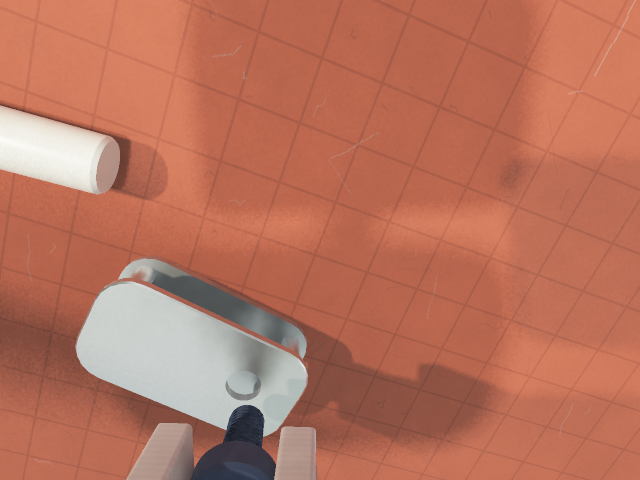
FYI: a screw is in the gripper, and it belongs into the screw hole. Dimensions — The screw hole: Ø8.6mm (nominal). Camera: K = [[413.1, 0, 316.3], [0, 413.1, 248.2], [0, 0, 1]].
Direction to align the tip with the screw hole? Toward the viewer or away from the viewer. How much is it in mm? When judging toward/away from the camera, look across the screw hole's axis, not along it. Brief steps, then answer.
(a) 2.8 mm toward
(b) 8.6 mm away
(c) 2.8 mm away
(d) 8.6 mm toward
Tip at (246, 420), screw hole at (243, 385)
Gap along the axis ≈ 8.2 mm
Pushed straight in, it lands at (250, 396)
Its miss has a component of 9.6 px away from the viewer
Scale that way ≈ 3.43 px/mm
Offset = 9.6 / 3.43 = 2.8 mm
Answer: a
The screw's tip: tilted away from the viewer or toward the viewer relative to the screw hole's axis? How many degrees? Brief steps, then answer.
If it were straight, the screw would be seen about 42° from end-on
It's seen about 28° from end-on
Its back end leans 42 - 28 = 14° toward the viewer, so its tip points away from the viewer
Answer: away, 14°
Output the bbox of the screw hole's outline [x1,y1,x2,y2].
[225, 370, 261, 400]
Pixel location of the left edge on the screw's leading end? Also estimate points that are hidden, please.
(229, 418)
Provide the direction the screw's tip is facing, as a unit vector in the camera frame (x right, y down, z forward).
[-0.08, -0.10, 0.99]
